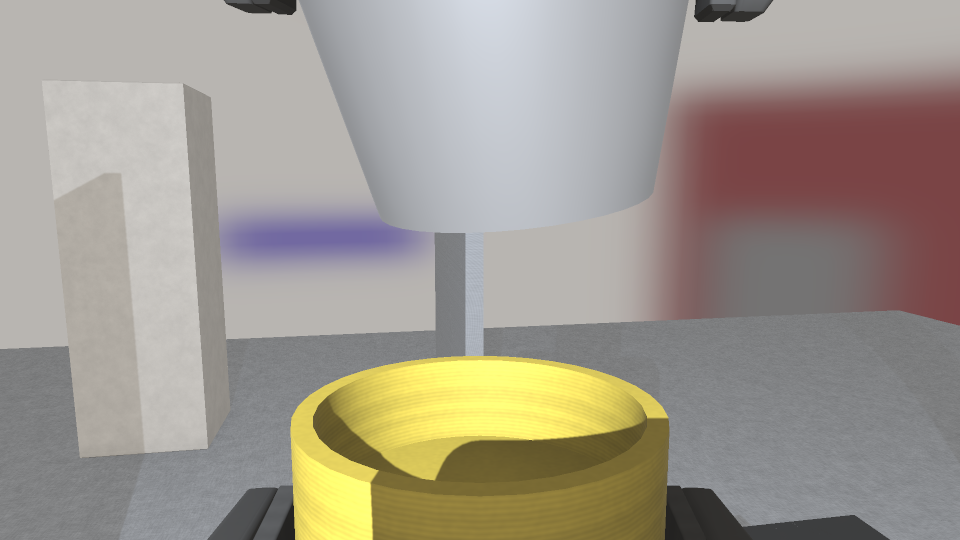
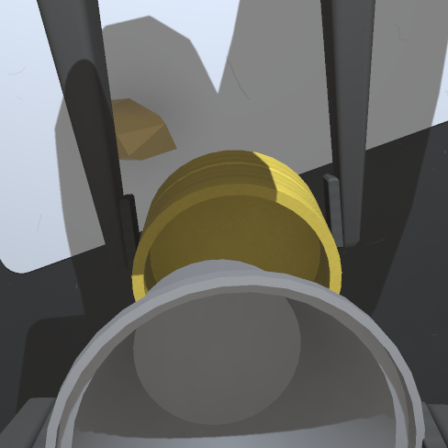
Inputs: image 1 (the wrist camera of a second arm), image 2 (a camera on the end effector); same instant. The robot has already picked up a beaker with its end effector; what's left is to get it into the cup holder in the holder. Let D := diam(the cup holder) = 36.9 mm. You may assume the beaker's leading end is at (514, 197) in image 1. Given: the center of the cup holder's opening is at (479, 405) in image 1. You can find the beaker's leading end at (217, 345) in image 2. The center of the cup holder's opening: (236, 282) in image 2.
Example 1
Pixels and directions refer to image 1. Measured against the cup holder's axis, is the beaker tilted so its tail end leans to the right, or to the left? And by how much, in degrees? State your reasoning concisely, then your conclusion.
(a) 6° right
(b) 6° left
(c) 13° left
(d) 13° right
Leading end at (514, 197)
10 mm back along its center line: (505, 99)
If it were straight, that would be at (515, 100)
The difference has a component of 10.0 px to the left
At about 9.84 px/mm, that's 10.0 / 9.84 = 1.0 mm
Its tail end leans asin(1.0 / 10) = 6° that way, so its leading end points to the right
Final answer: b

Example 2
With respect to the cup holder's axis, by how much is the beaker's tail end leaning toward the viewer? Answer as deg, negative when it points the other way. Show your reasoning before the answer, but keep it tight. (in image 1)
If it were straight, the beaker would be seen about 89° from end-on
It's seen about 79° from end-on
Its tail end leans 89 - 79 = 10° toward the viewer, so its leading end points away from the viewer
Final answer: 10

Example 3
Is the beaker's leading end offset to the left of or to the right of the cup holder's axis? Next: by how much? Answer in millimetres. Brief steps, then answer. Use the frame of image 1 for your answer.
Leading end at (514, 197), cup holder at (479, 405)
Gap along the axis ≈ 23.6 mm
Pushed straight in, it lands at (512, 412)
Its miss has a component of 32.7 px to the right
Scale that way ≈ 8.92 px/mm
Offset = 32.7 / 8.92 = 3.7 mm
Final answer: Right, 3.7 mm

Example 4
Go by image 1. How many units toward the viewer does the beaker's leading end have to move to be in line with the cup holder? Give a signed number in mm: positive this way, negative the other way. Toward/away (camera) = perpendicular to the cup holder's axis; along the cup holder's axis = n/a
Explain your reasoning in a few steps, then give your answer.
Image 1: leading end at (514, 197), cup holder at (479, 405)
Image 2: leading end at (217, 345), cup holder at (236, 282)
Let g be the gap along the axis, d the offset away from image 1's camera, and s the offset to the right in image 1
s ≈ 3.7 mm
In image 1 it looks 21.4 mm out along the axis: 0.94 g + 0.35 d - 0.01 s = 21.4
In image 2 it looks 9.6 mm out along the axis: 0.49 g + 0.87 d + 0.01 s = 9.6
Solving: g = 23.7 mm, d = -2.3 mm
Final answer: -2.3
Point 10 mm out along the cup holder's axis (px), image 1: (479, 319)
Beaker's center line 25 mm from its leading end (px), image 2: (237, 440)
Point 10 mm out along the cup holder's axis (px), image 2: (238, 309)
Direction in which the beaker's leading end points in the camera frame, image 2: [-0.10, -0.19, 0.98]
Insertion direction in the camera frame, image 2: [-0.01, -0.36, 0.93]
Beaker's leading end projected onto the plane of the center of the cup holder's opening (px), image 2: (217, 274)

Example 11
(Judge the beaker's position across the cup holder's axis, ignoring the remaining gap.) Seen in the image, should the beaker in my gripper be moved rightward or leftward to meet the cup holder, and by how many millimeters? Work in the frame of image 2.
Rightward, 3.8 mm

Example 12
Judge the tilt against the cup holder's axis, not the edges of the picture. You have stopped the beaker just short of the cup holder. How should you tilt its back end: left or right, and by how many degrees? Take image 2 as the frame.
Left, 5°

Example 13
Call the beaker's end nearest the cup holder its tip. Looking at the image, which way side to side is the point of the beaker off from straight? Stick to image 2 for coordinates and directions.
Left
